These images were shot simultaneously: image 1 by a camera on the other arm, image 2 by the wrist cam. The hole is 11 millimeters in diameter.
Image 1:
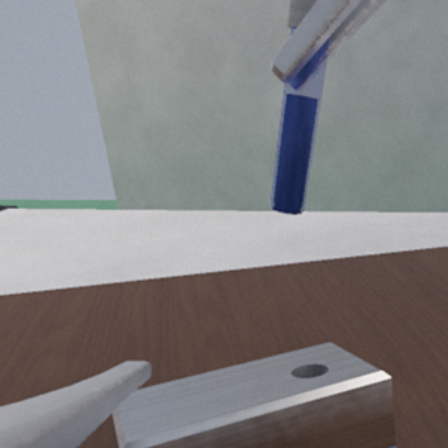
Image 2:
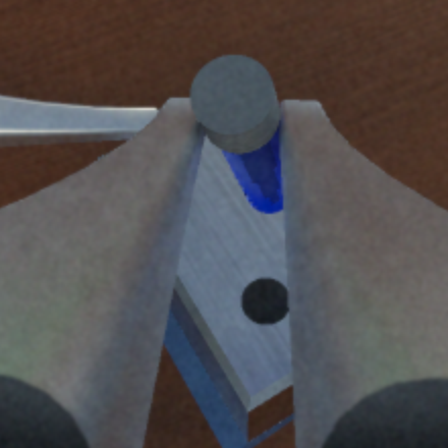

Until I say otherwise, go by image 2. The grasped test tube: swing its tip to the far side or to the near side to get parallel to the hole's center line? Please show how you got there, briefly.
If it were straight, the grasped test tube would be seen about 31° from end-on
It's seen about 15° from end-on
Its rear end leans 31 - 15 = 16° to the near side, so its tip points to the far side
Final answer: Near side
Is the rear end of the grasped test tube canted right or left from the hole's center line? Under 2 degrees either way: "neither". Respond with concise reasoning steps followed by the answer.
Tip at (270, 189)
30 mm back along its center line: (250, 139)
If it were straight, that would be at (275, 88)
The difference has a component of 22.1 px left
At about 6.62 px/mm, that's 22.1 / 6.62 = 3.3 mm
Its rear end leans asin(3.3 / 30) = 6° that way, so its tip points right
Final answer: Left
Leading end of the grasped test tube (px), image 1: (287, 210)
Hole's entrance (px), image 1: (309, 370)
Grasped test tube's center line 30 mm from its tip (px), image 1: (303, 85)
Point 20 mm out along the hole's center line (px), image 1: (301, 303)
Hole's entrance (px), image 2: (265, 301)
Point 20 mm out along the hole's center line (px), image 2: (267, 259)
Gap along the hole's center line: 45.4 mm
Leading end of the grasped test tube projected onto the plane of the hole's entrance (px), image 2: (265, 297)
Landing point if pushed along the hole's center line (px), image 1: (306, 371)
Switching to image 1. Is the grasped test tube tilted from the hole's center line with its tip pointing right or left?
Left
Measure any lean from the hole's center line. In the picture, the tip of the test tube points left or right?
left
